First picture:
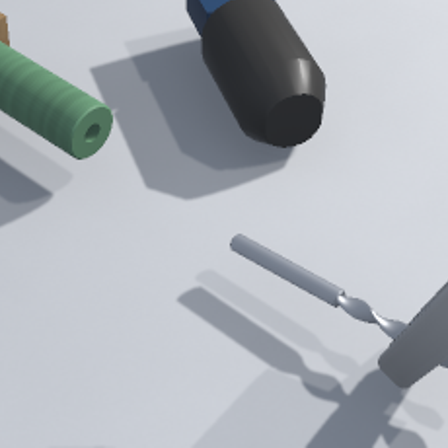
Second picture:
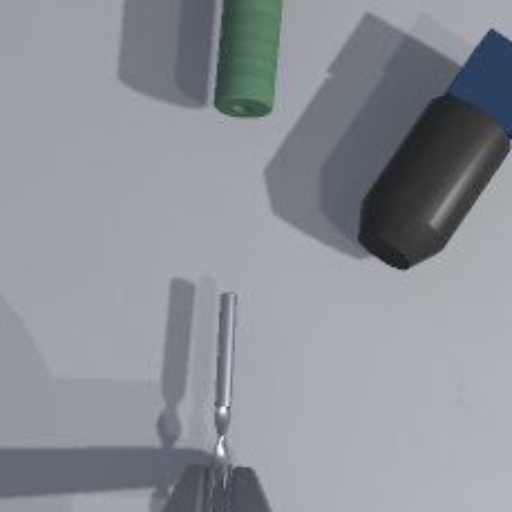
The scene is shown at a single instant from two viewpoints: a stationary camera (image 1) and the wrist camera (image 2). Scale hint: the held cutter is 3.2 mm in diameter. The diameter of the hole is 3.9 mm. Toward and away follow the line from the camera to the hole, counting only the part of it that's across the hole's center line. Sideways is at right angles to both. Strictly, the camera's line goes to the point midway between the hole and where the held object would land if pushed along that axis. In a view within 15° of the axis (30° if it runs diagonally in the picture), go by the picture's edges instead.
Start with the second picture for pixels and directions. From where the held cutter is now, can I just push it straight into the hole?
No. Swing the held cutter's back end 2° left and 2° farther from the camera, pivoting on its leading end. Shift the held cutter 0.0055 m closer to the camera. Then guide it straight in.
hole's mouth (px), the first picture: (92, 132)
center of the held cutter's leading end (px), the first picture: (234, 241)
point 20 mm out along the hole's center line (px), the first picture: (173, 183)
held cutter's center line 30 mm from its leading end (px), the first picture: (381, 321)
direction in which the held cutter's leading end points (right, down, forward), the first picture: [-0.77, -0.33, 0.55]
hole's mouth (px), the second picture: (243, 108)
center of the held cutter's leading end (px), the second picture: (228, 293)
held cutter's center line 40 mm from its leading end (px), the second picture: (218, 501)
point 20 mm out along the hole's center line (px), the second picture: (233, 216)
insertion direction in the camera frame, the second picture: [0.09, -1.00, -0.02]
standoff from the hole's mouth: 0.0337 m
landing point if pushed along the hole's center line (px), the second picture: (244, 118)
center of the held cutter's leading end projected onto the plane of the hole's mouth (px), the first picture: (96, 153)
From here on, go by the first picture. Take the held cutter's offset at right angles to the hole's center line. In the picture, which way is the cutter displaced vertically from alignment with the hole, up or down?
Down
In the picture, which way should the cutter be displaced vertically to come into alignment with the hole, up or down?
Up
